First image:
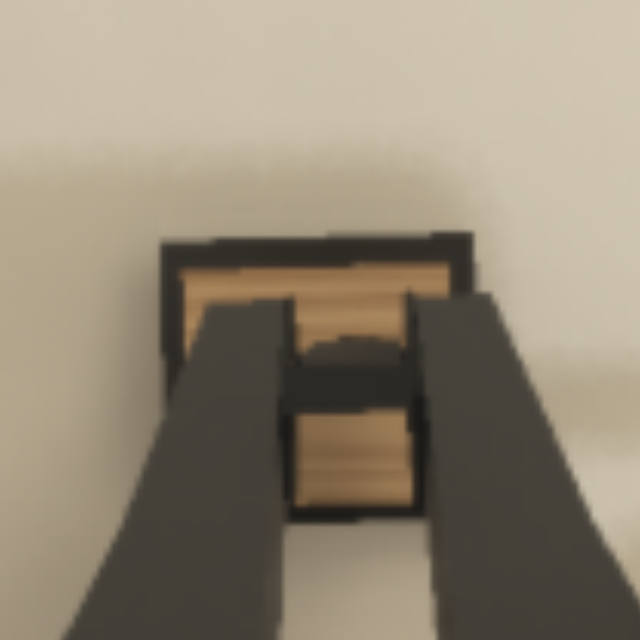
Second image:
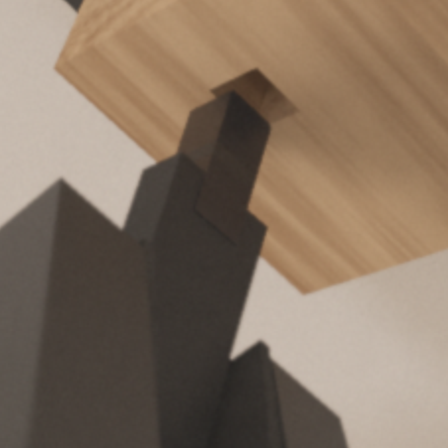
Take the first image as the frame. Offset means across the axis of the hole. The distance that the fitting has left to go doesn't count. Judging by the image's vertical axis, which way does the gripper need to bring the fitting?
Down
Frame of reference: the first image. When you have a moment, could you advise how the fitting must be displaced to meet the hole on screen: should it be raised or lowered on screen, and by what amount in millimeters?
Lowered, 2.0 mm
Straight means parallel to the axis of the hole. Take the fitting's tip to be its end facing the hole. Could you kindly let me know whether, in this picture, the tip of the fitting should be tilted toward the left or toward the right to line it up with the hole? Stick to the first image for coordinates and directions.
The tip should be tilted toward the left.
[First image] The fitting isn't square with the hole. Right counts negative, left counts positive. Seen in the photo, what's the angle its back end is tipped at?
2°
